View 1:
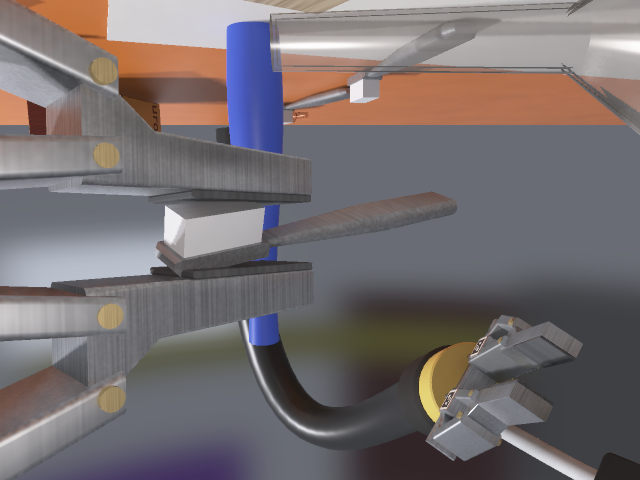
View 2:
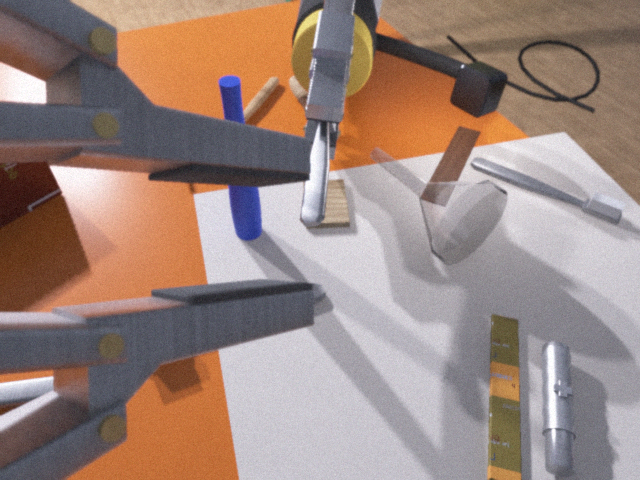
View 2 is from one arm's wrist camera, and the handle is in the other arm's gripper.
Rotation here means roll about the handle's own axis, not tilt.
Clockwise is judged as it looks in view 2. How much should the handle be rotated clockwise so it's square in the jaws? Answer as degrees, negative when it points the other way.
22

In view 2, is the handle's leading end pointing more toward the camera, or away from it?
toward

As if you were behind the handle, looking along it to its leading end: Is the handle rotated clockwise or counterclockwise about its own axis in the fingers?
clockwise

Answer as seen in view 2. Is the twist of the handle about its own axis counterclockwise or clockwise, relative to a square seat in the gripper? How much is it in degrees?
counterclockwise, 22°

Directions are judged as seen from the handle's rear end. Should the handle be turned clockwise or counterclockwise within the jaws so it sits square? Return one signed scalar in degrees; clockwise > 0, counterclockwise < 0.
-22
